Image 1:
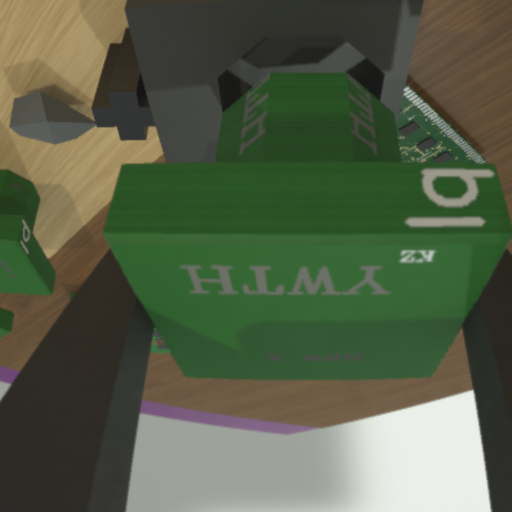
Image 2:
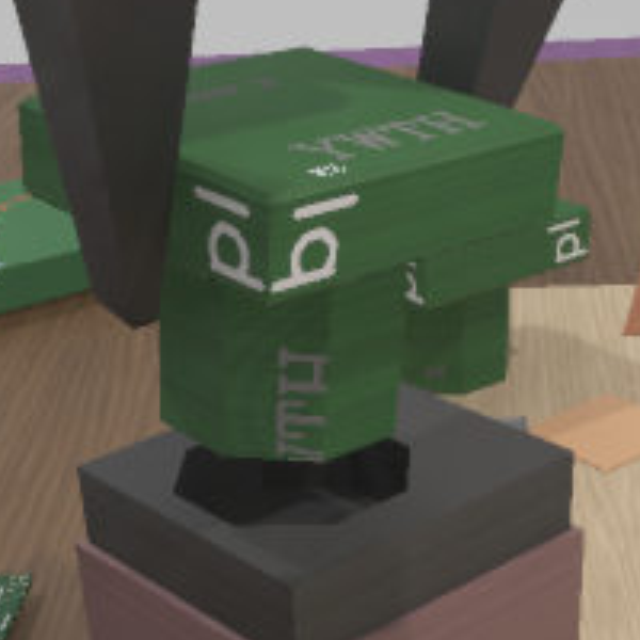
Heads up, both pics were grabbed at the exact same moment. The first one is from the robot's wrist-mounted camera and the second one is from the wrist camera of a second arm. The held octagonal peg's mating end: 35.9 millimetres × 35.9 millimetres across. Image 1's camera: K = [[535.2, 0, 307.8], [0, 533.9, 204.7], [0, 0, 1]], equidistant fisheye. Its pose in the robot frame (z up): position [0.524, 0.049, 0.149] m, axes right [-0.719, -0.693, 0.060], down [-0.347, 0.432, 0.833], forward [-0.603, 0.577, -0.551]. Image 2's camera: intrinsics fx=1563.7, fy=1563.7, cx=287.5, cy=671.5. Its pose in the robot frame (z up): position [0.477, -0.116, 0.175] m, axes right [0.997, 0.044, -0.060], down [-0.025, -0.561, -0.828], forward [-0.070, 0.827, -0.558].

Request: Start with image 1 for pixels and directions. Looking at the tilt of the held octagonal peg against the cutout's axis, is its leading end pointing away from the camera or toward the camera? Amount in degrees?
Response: Away, 4°
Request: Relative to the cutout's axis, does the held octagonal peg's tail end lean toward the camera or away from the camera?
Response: Toward
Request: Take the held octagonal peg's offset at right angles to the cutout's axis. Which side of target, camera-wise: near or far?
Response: Far.
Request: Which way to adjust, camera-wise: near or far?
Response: Near.
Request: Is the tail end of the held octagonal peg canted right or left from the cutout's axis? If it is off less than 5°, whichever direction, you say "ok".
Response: ok
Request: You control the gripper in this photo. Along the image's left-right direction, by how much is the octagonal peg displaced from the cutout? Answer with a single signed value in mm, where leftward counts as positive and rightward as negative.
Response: -0.9 mm
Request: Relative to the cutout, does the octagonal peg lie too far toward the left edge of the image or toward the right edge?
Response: It lies too far toward the right edge.
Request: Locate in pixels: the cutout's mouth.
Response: [301, 99]
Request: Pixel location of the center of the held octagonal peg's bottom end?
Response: [308, 137]
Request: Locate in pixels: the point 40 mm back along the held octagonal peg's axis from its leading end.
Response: [308, 303]
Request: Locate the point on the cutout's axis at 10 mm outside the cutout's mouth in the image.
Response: [303, 131]
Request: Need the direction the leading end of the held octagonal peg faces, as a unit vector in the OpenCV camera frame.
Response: [0.00, -0.79, 0.61]
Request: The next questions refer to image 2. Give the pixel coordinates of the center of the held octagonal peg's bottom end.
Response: [280, 406]
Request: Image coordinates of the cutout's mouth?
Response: [293, 469]
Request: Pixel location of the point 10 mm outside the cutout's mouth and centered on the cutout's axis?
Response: [289, 412]
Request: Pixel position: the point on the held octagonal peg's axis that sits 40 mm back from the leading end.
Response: [289, 147]
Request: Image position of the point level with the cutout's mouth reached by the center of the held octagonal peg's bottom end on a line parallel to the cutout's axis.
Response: [285, 469]
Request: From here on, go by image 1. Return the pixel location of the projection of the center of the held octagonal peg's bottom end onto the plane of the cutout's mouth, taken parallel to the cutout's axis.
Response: [305, 101]
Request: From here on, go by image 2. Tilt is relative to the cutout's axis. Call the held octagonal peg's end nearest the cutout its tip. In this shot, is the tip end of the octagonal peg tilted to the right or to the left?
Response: It's tilted to the left.
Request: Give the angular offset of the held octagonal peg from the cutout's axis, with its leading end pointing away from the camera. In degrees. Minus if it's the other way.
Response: 1
